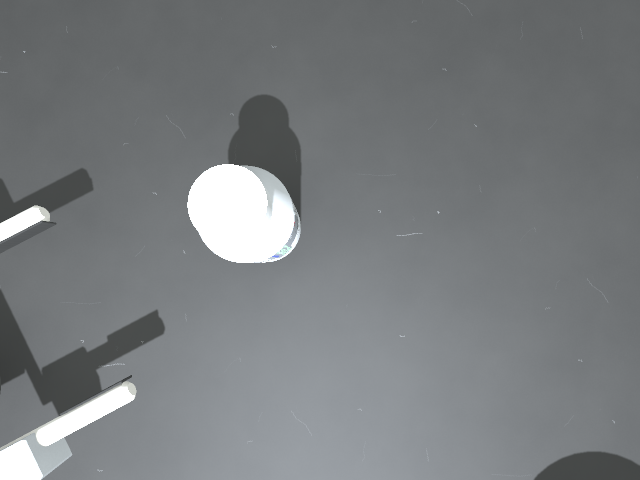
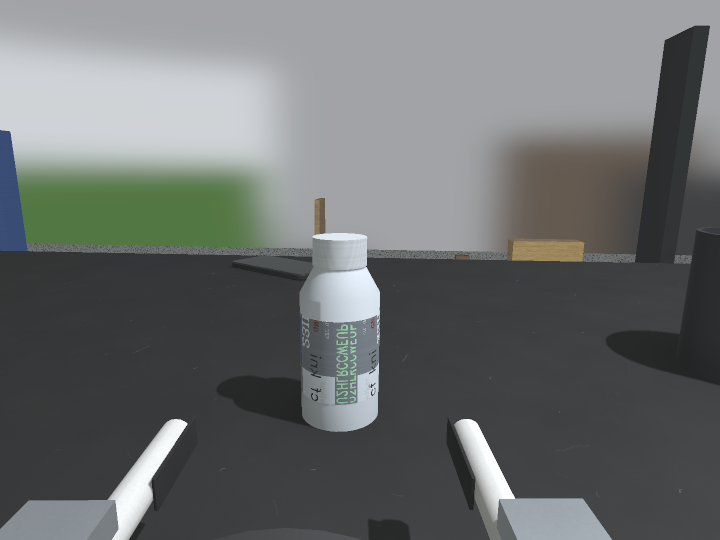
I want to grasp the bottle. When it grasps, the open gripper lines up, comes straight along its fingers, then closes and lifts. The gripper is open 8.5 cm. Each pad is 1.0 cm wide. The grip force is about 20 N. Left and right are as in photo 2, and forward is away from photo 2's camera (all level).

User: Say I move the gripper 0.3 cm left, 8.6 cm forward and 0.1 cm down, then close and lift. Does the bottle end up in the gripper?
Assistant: Yes.
